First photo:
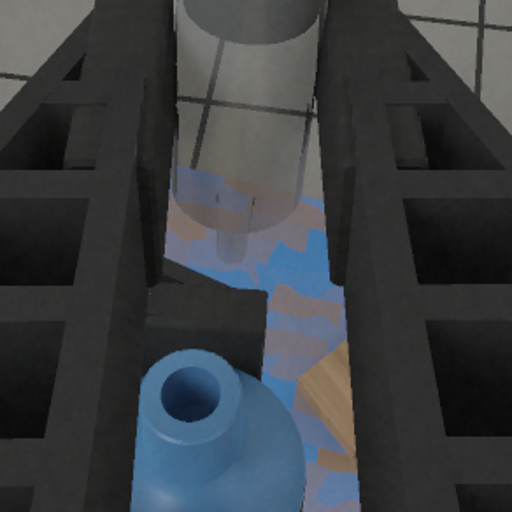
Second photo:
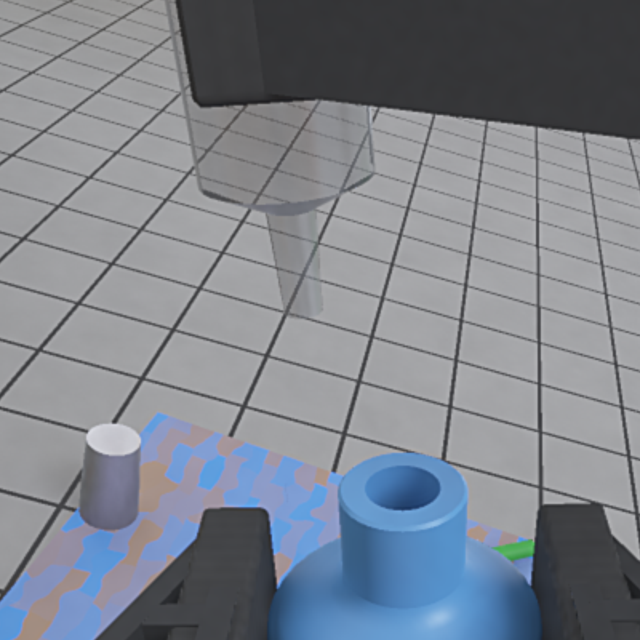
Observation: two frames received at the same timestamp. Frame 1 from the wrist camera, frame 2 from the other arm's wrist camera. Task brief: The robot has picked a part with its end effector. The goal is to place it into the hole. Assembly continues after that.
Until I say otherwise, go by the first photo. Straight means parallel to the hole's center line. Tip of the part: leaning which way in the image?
Left
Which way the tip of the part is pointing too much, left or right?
It points too much to the left.
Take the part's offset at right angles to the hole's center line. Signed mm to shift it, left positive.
6.2 mm
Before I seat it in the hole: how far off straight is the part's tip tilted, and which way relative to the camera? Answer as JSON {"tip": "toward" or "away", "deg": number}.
{"tip": "toward", "deg": 2}
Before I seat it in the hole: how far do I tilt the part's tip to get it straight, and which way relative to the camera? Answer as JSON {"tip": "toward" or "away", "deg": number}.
{"tip": "away", "deg": 2}
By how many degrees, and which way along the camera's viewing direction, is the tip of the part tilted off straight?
2° toward the camera
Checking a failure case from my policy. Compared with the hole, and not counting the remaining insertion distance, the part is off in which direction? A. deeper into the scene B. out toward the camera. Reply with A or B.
A
